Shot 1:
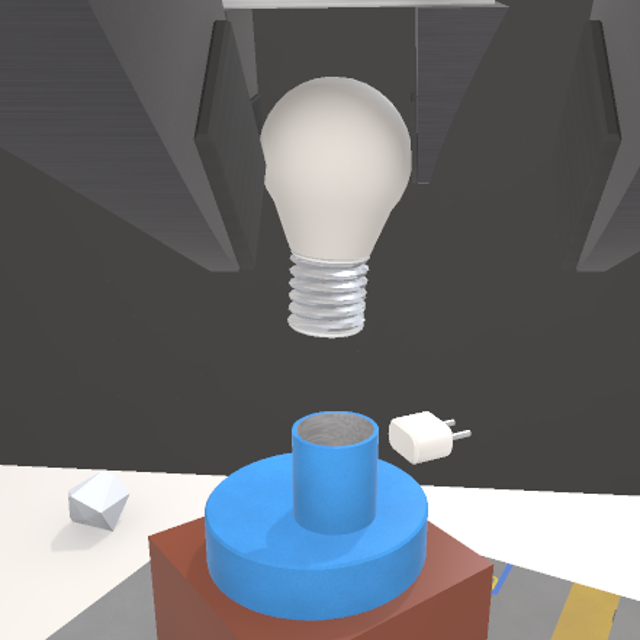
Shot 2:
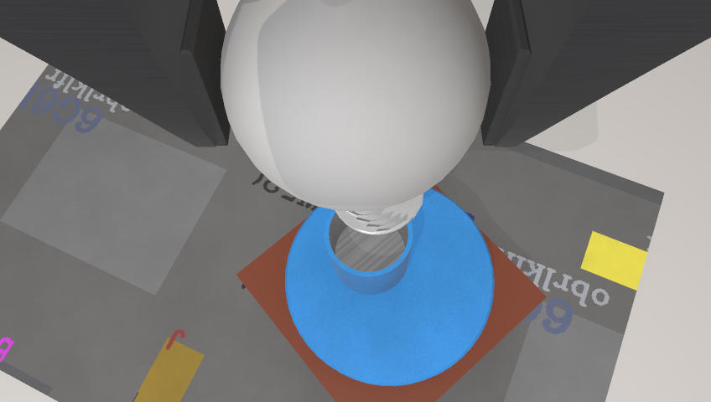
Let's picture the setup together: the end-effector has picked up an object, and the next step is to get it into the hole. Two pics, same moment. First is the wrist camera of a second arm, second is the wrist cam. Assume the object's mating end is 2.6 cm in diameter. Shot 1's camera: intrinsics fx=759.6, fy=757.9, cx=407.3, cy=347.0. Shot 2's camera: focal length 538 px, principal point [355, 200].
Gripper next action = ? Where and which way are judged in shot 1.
Swing the object's upper end 3 degrees left, pivoting on its lower end. Move the object 3 mm right. Then slide it straight in.
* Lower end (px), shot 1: [326, 325]
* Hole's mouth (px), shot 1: [335, 428]
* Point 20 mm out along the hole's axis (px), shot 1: [335, 375]
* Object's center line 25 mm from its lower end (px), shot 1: [330, 252]
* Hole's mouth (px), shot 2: [368, 232]
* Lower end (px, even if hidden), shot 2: [376, 192]
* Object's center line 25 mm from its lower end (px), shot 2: [369, 153]
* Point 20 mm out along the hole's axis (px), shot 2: [366, 214]
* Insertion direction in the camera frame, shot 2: [0.05, 0.34, 0.94]
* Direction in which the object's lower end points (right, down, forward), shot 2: [0.11, 0.35, 0.93]
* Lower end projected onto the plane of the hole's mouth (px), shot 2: [378, 231]
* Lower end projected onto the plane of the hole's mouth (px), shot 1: [325, 428]
